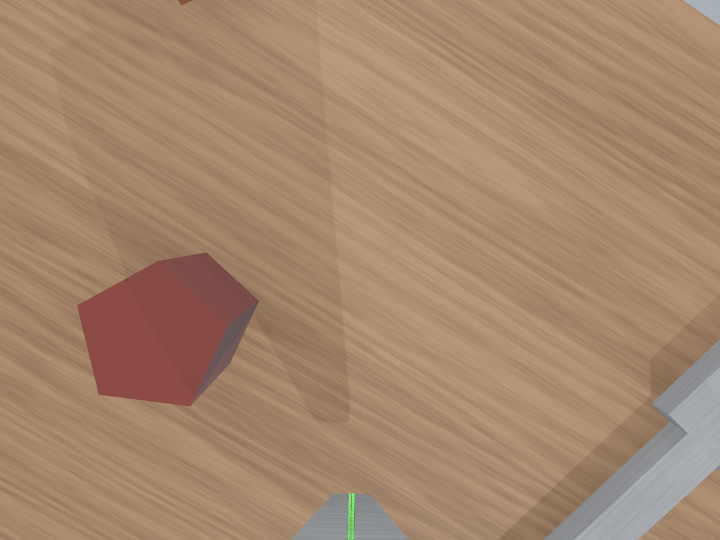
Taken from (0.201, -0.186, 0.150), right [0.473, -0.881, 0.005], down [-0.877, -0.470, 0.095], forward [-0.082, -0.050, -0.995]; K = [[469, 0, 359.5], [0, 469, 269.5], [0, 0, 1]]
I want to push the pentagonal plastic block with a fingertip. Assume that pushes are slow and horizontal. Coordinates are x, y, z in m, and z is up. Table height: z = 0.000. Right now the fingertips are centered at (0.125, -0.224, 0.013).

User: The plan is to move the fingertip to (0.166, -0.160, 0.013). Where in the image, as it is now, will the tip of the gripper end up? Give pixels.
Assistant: (225, 287)

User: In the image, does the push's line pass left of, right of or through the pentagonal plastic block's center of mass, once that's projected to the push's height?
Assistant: Right of it

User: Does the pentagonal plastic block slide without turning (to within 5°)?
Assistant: No

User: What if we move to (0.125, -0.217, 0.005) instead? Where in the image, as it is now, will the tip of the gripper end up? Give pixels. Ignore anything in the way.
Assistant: (331, 475)

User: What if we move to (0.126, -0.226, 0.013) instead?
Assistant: (356, 499)

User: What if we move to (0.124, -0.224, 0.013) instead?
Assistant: (349, 504)
